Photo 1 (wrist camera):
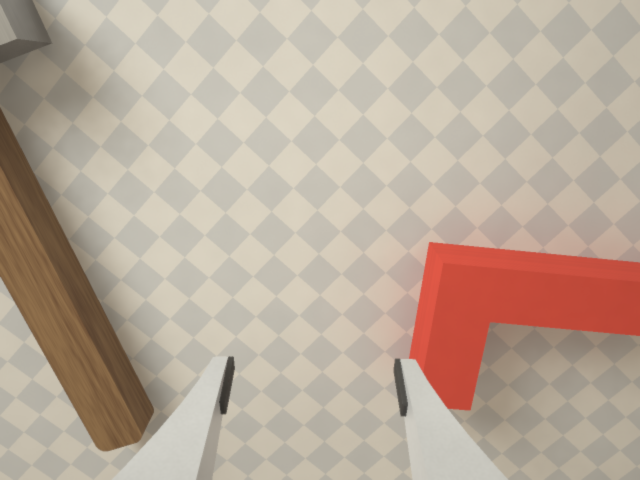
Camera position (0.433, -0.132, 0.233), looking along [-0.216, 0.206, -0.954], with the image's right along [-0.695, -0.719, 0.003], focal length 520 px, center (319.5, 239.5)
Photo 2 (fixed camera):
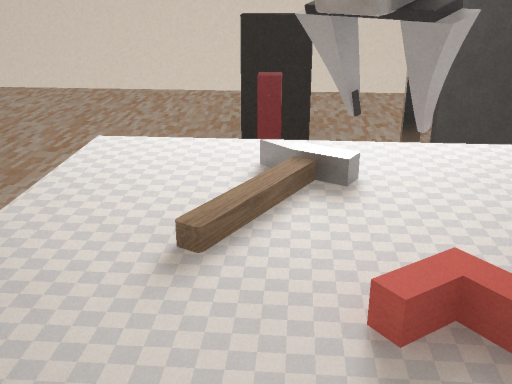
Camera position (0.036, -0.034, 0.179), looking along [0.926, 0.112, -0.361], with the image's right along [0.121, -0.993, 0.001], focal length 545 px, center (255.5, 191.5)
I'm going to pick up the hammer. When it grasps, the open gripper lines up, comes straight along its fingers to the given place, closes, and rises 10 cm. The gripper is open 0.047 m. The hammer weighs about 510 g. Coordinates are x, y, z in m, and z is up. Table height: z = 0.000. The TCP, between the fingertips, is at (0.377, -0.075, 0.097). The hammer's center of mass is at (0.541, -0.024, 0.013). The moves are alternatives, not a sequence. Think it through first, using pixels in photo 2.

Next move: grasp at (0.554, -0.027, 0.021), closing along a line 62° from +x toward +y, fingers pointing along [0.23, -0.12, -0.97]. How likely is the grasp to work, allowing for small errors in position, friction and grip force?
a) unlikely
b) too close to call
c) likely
Open fingertips: (292, 149) and (334, 157)
Their height above the table: 0.021 m
Way in: a finger hits the hammer at (333, 153).
Answer: a

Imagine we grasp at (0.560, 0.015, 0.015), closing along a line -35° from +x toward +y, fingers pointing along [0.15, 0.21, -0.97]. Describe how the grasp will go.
Open fingertips: (254, 161) and (284, 150)
Their height above the table: 0.015 m
Way in: clear.
The fingers overlap it by 0.013 m from their tips.
Width at the pads: 0.014 m
Once gripped, the pads press on it about 15° from head-on.
Weight: about 510 g
Center of mass: (308, 164)
That's more twist than the pads can resist.
Answer: It swings in the fingers, since they grip too far from its center of mass.
